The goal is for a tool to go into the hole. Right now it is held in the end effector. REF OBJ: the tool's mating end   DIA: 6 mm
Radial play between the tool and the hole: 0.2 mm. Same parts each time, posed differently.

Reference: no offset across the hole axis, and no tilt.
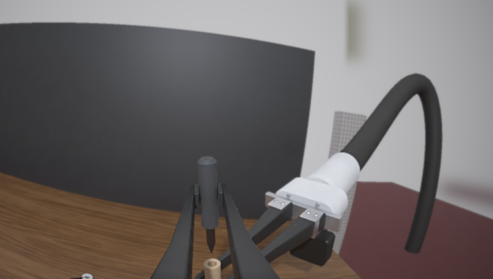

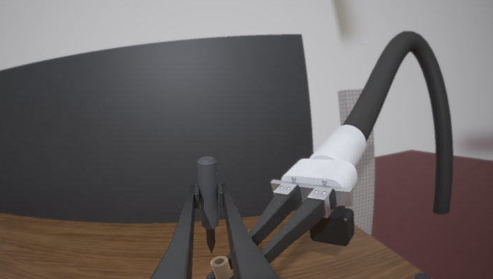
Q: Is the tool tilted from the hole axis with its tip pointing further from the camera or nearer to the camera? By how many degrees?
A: further, 4°

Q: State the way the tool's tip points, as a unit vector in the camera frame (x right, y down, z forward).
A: [0.04, 0.99, 0.15]

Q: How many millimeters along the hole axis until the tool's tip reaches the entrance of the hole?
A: 4.0 mm
